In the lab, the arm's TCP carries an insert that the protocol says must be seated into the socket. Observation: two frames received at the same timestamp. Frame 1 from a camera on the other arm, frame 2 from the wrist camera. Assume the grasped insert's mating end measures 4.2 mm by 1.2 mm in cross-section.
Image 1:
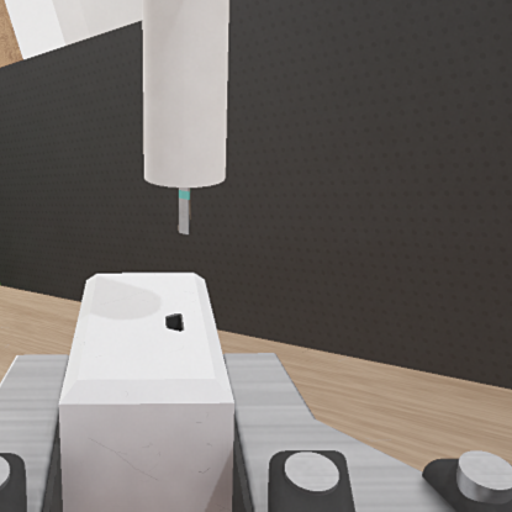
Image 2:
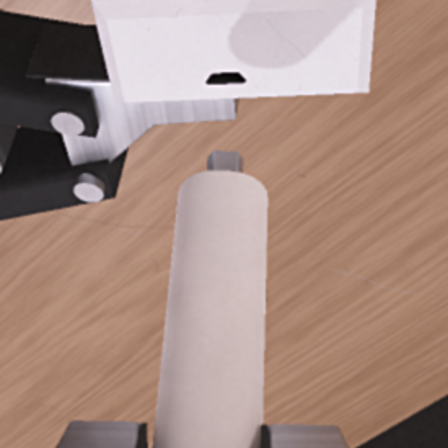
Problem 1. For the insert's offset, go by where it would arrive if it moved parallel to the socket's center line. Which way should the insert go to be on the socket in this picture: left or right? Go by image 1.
left
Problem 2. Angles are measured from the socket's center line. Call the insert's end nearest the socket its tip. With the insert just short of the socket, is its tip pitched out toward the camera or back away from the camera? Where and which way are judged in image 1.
Back away from the camera
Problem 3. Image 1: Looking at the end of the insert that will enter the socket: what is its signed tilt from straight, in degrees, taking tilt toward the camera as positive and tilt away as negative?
-2°
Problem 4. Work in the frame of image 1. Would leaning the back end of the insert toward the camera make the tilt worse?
Yes
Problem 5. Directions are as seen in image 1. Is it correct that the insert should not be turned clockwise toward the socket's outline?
Yes
